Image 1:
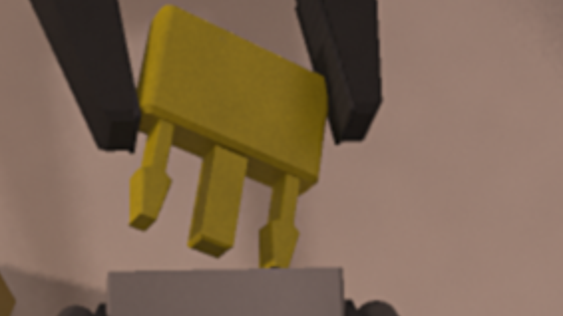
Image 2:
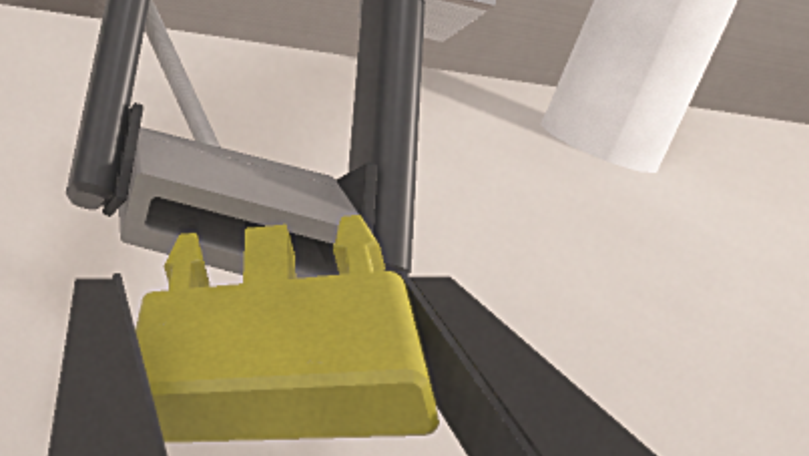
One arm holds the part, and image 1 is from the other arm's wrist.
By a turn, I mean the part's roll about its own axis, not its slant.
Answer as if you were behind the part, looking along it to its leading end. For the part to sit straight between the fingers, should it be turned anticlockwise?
no
